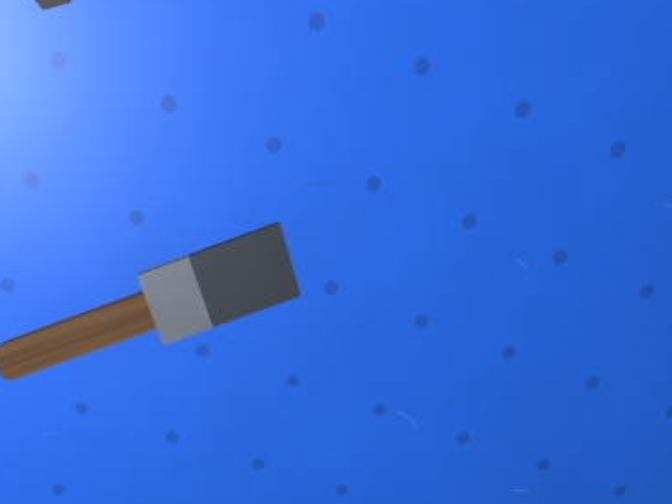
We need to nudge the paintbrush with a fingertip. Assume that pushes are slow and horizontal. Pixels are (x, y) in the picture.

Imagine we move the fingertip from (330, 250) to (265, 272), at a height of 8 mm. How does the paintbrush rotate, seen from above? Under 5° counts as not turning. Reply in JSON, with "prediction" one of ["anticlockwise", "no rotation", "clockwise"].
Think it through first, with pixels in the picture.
In the picture, it goes mostly left.
The center of mass is at (158, 306).
The push's line passes through the center of mass.
Pushing left, through the center of mass, slides it with almost no turn.
Answer: {"prediction": "no rotation"}
